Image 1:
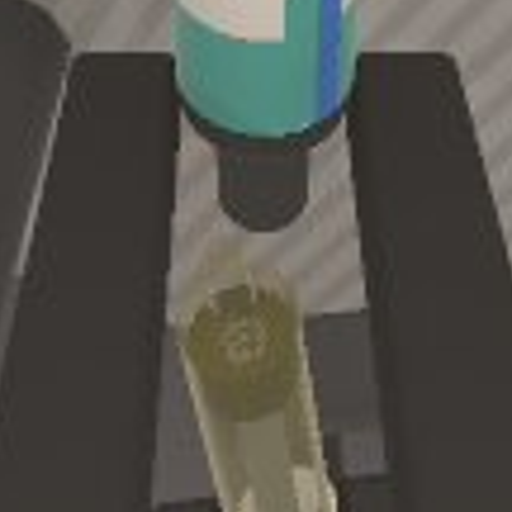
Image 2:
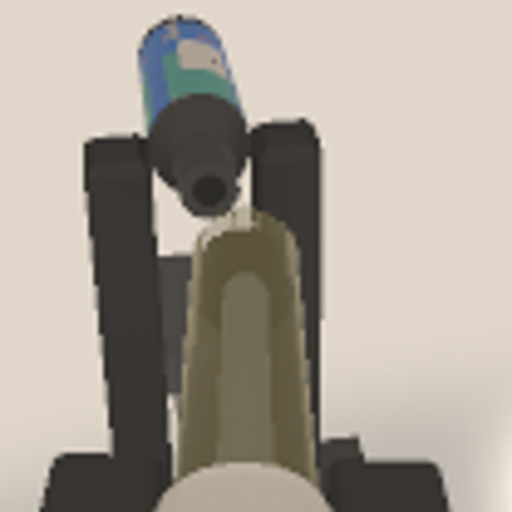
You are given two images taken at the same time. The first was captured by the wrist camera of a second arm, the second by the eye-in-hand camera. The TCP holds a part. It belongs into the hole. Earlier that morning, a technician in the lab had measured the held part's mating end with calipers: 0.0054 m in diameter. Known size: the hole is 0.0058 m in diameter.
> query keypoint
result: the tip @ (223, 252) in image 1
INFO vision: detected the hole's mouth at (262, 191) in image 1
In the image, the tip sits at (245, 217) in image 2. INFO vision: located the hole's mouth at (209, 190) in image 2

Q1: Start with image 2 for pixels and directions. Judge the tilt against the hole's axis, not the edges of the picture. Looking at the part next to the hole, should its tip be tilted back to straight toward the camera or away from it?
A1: Its tip should be tilted back toward the camera.
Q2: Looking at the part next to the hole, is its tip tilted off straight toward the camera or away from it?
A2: Its tip is tilted off away from the camera.
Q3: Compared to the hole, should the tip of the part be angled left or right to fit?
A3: Left.
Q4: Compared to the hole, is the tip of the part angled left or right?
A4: Right.
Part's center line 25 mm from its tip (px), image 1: (248, 370)
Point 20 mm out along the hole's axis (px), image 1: (261, 302)
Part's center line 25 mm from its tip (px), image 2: (245, 297)
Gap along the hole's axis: 11.2 mm
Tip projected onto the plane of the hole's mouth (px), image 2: (236, 186)
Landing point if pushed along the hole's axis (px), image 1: (222, 188)
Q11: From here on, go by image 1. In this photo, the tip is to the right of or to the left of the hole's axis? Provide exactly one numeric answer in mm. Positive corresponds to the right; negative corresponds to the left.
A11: -4.5
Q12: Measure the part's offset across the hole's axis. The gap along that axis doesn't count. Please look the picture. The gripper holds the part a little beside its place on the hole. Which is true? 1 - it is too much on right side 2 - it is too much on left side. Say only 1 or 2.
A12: 2
